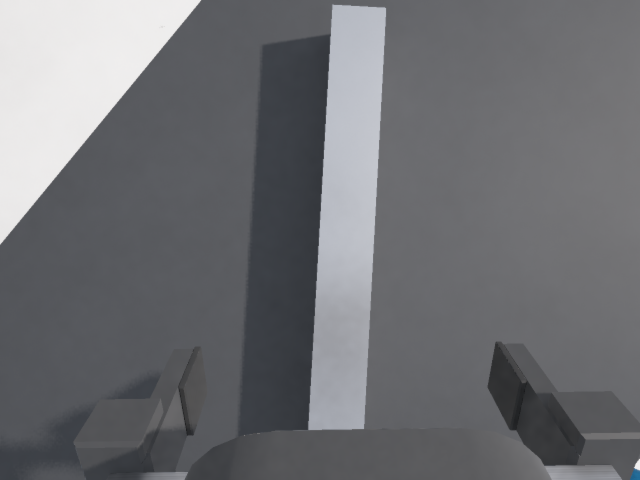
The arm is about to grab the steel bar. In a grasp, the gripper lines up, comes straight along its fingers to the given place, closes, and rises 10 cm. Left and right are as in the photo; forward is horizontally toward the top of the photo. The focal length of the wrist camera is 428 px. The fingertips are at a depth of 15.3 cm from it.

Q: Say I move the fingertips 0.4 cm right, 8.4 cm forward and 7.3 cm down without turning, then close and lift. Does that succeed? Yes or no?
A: No

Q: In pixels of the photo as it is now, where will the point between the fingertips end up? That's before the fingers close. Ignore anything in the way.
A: [345, 171]

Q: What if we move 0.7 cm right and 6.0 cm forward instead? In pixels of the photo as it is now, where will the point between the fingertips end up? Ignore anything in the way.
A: [368, 198]

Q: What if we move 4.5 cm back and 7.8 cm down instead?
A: [338, 412]
